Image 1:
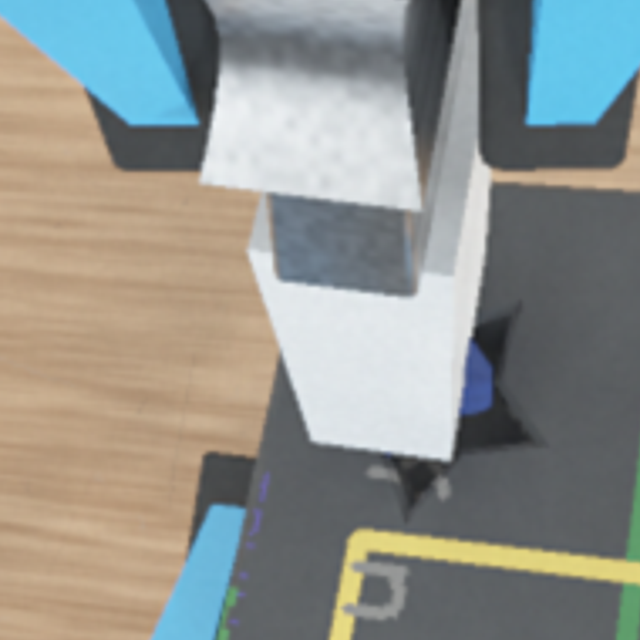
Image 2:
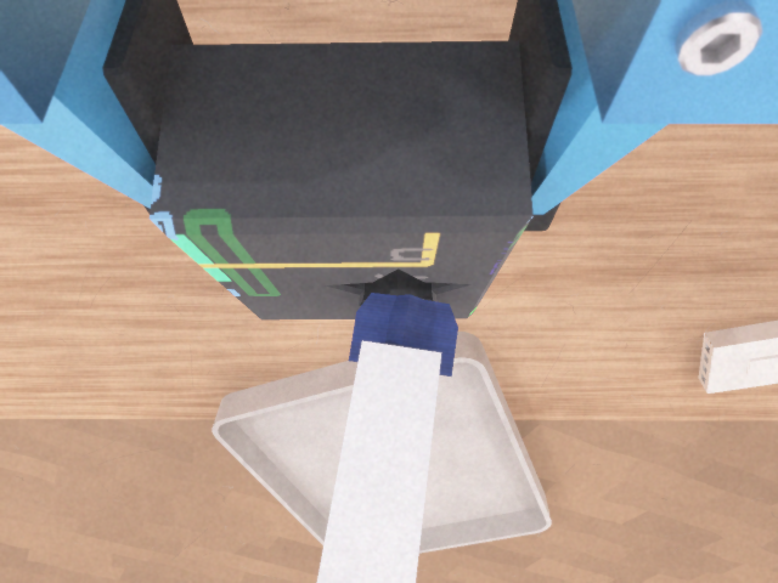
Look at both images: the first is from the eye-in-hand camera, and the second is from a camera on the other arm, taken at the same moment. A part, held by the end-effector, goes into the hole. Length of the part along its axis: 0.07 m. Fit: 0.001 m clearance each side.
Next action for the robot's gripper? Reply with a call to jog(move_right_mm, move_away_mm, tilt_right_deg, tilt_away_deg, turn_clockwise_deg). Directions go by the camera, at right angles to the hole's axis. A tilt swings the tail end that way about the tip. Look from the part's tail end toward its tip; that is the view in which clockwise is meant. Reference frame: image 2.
jog(-1.9, -0.2, 9, -7, 1)
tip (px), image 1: (404, 384)
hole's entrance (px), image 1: (429, 393)
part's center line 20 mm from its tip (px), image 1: (394, 270)
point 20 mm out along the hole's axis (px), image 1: (376, 305)
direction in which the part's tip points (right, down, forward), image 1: [0.00, 0.46, 0.89]
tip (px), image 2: (410, 300)
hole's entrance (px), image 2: (398, 291)
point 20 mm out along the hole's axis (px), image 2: (399, 422)
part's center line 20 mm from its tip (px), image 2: (391, 429)
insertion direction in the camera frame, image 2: [0.00, -0.96, 0.27]
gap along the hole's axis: 1.4 mm
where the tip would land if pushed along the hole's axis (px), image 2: (410, 291)
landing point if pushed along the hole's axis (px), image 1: (408, 389)
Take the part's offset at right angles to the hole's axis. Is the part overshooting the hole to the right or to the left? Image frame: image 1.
left
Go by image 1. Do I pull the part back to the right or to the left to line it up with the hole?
right
